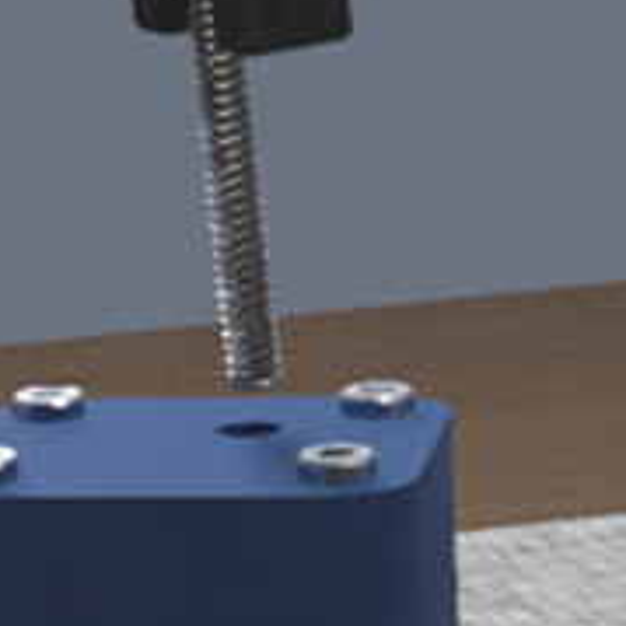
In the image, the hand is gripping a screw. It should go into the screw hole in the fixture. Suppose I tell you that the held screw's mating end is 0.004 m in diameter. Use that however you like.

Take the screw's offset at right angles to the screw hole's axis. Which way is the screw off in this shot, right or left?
It's off to the right.

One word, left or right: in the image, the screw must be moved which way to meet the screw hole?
left

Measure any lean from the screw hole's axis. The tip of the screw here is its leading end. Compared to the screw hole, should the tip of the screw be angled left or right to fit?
Left.

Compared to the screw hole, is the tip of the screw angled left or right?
Right.
